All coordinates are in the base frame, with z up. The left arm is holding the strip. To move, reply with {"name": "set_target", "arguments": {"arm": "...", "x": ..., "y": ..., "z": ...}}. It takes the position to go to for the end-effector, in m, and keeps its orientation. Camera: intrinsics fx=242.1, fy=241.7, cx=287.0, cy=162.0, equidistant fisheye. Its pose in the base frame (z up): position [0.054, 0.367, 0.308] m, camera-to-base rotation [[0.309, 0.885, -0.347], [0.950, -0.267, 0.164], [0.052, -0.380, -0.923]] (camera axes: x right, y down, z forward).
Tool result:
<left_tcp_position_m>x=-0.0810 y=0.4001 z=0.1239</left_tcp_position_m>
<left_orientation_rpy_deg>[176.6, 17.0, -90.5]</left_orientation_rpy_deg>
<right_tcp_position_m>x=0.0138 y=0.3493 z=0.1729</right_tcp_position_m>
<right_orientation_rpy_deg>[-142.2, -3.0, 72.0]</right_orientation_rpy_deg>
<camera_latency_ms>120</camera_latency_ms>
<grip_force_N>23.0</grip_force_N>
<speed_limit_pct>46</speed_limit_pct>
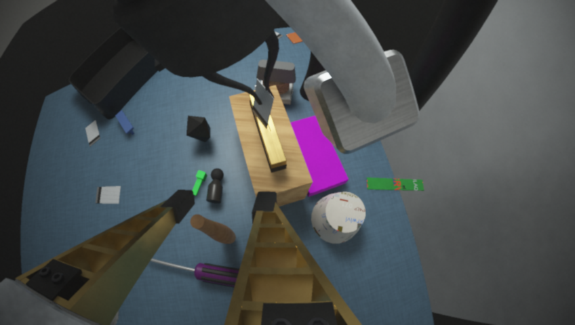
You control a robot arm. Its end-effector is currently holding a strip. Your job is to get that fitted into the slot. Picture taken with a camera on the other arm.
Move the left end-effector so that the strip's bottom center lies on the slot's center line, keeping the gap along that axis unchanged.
{"name": "set_target", "arguments": {"arm": "left", "x": -0.0789, "y": 0.4067, "z": 0.1239}}
